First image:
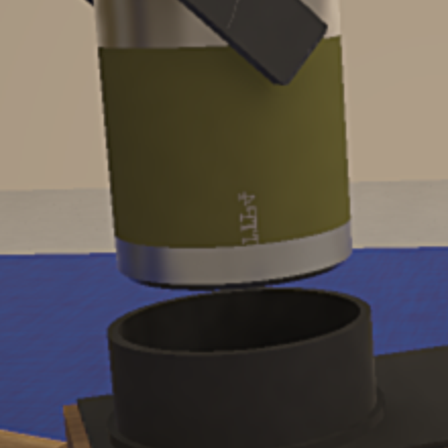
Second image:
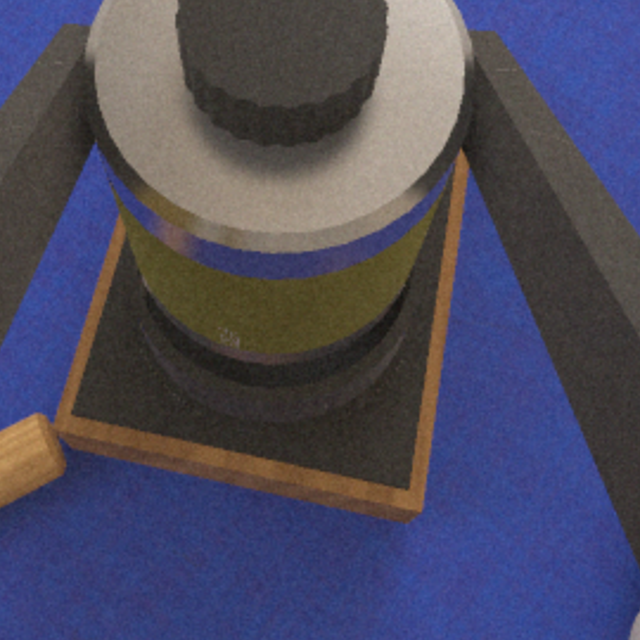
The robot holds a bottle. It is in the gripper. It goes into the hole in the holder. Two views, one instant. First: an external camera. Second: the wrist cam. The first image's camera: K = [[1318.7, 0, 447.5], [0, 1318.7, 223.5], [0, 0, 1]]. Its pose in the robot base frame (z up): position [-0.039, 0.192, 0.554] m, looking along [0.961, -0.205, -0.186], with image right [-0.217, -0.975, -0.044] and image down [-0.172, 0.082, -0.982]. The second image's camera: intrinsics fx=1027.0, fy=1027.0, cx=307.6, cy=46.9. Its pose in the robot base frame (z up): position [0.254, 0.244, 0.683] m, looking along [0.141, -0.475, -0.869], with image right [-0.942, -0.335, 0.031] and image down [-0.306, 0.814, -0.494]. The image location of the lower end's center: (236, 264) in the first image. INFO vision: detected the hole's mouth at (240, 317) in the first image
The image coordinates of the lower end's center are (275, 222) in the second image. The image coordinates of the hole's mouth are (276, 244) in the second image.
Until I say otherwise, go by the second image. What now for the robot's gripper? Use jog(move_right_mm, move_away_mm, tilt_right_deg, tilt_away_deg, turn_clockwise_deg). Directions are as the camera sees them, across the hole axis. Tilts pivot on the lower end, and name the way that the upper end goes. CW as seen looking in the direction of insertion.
jog(0.1, -0.1, 0, 0, 0)
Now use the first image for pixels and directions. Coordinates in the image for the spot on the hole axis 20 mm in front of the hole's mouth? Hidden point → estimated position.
(234, 237)
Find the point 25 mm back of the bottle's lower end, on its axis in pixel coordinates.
(229, 162)
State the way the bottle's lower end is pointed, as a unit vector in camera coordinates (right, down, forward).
[0.04, 0.98, 0.19]
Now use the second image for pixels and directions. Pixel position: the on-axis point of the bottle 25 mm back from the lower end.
(277, 173)
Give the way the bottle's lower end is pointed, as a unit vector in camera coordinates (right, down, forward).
[-0.04, 0.49, 0.87]
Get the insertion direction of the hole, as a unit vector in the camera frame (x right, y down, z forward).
[-0.03, 0.49, 0.87]
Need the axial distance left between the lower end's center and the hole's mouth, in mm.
13.3
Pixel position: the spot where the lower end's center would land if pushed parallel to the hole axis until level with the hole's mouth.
(275, 244)
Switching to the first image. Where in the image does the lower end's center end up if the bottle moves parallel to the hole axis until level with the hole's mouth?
(240, 317)
